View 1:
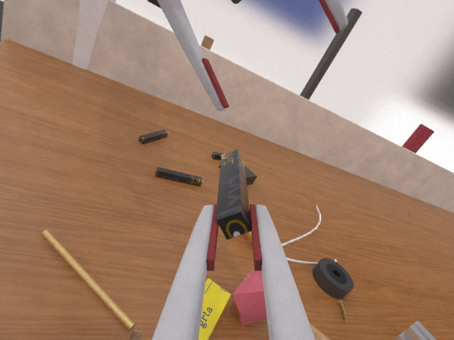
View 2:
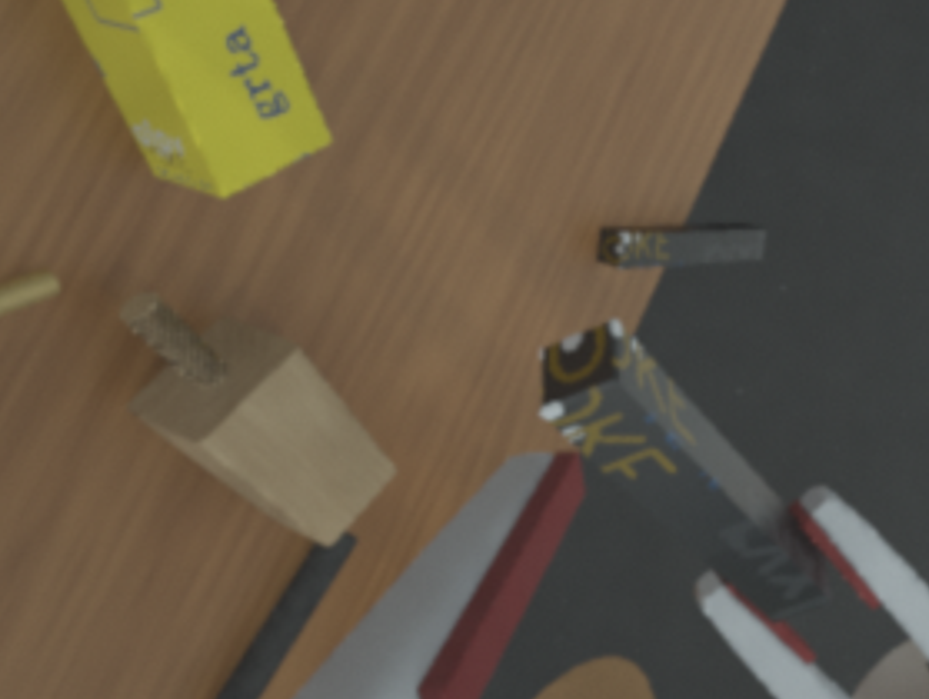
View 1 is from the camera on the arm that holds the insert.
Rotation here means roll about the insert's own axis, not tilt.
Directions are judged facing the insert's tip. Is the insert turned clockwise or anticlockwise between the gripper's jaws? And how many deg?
clockwise, 23 deg
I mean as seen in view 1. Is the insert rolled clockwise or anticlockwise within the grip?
anticlockwise
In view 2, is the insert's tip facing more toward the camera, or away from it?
toward
